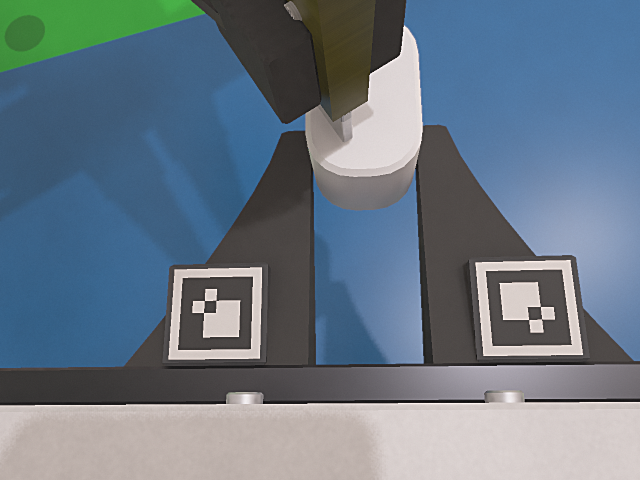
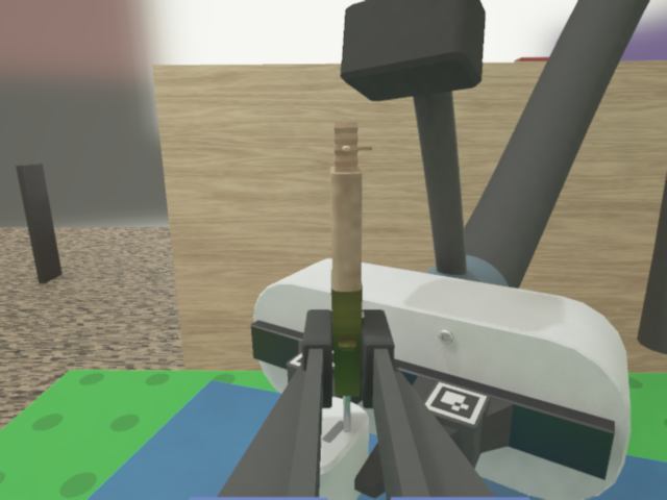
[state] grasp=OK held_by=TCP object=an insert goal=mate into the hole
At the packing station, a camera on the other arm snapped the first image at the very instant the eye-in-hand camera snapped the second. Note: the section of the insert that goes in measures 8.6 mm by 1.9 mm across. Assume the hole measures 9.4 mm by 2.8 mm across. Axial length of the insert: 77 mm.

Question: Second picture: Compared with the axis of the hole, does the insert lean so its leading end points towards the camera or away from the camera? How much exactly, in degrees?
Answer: 1.4° away
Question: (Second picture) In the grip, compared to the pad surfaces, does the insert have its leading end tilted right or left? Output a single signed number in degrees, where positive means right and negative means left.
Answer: 0.7
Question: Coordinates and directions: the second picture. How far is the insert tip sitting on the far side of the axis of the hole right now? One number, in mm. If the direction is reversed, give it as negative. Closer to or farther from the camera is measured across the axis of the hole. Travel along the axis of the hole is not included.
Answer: 4
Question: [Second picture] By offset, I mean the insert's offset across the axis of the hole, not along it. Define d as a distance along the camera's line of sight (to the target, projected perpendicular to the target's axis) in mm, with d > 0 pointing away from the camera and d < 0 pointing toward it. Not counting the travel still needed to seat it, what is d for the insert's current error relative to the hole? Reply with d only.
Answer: 4
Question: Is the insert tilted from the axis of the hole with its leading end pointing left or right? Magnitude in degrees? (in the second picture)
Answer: 0.7° right
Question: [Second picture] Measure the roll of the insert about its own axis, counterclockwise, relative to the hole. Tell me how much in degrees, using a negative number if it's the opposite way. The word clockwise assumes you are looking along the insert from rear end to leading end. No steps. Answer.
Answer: 31.7
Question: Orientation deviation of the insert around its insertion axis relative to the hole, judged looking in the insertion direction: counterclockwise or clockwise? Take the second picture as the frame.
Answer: counterclockwise
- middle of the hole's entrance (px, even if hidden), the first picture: (339, 98)
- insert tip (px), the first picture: (335, 122)
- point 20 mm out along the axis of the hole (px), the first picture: (332, 25)
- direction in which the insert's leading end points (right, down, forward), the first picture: [0.08, 0.28, 0.96]
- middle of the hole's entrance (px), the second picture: (335, 431)
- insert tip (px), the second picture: (346, 421)
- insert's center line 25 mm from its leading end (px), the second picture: (346, 337)
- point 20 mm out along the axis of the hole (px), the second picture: (335, 361)
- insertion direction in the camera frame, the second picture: [0.00, 0.97, 0.25]
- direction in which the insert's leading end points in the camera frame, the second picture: [0.01, 0.96, 0.28]
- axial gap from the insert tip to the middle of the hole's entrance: 0 mm
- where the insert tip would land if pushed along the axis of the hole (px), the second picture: (346, 422)
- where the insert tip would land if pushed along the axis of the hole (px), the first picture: (335, 122)
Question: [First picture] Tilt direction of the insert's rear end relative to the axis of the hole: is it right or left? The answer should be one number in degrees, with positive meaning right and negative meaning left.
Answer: 0.0
